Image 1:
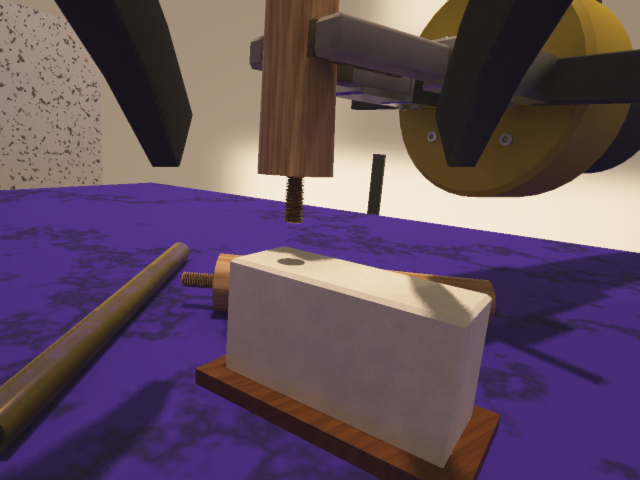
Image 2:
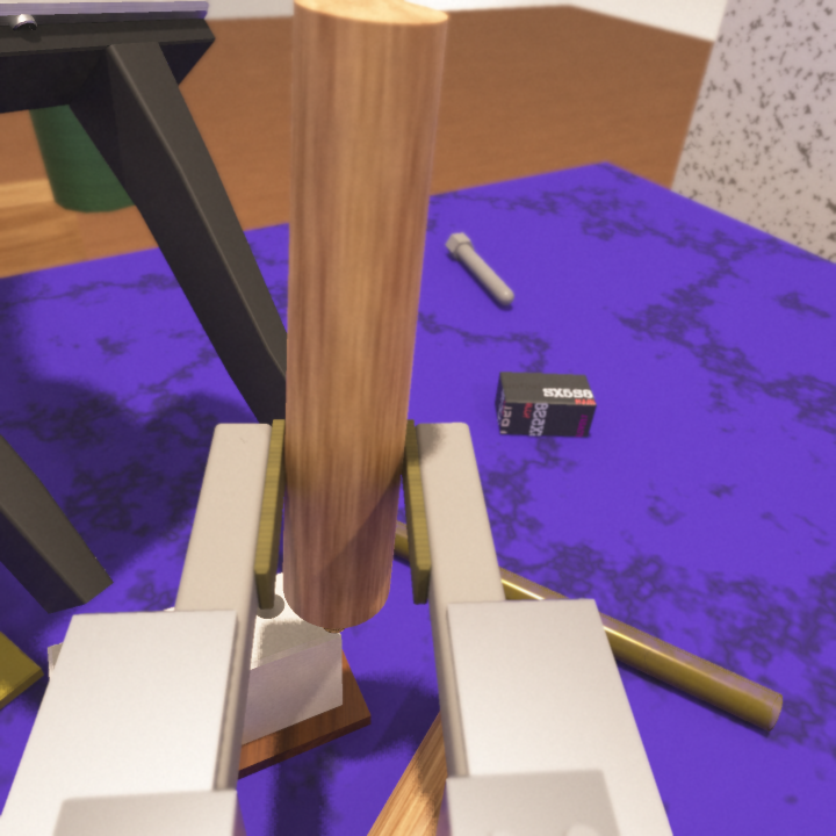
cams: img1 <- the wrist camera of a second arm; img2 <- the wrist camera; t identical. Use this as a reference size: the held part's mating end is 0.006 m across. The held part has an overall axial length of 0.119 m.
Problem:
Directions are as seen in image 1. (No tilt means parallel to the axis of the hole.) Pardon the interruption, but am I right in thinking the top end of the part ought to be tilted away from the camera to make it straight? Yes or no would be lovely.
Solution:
No
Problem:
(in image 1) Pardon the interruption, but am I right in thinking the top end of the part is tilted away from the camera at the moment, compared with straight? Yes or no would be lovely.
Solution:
Yes
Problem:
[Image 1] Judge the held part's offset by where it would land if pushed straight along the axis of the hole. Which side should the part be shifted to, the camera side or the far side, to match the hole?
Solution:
The camera side, 19 mm.
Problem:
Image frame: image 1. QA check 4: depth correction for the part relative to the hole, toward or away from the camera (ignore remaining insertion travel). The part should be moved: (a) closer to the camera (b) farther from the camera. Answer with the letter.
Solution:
a
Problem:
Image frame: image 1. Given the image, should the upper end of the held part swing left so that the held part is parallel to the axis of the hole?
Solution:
no
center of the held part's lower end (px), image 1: [293, 222]
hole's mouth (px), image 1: [291, 261]
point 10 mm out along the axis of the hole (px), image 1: [293, 224]
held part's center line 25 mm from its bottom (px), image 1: [297, 136]
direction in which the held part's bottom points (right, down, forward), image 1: [-0.05, 0.98, 0.17]
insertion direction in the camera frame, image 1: [-0.08, 0.98, 0.21]
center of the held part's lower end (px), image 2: [334, 622]
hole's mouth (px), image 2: [269, 605]
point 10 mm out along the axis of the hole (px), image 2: [266, 579]
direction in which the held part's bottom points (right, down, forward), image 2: [-0.11, 0.78, 0.62]
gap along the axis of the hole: 7 mm
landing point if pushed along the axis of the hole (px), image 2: [334, 641]
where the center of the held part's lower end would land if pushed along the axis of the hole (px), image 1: [291, 245]
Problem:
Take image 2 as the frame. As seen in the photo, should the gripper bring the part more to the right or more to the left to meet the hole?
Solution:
It should bring it more to the left.
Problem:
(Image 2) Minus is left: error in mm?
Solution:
14 mm
